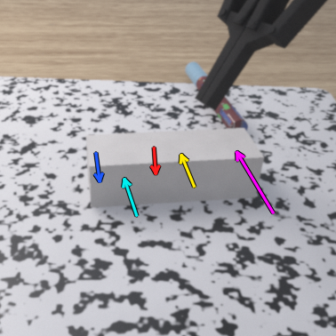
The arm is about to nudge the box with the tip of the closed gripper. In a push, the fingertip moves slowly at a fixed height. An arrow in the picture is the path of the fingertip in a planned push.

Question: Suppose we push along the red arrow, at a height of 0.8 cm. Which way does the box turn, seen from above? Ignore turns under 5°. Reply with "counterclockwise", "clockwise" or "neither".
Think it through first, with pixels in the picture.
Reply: The push goes from [154, 147] to [155, 173].
In the picture, it goes mostly down.
The center of mass is at [170, 166]. Projected to the push's height, it's at [169, 175].
The push's line passes left of the center of mass.
Pushing down, left of the center of mass, turns it counterclockwise.
Answer: counterclockwise
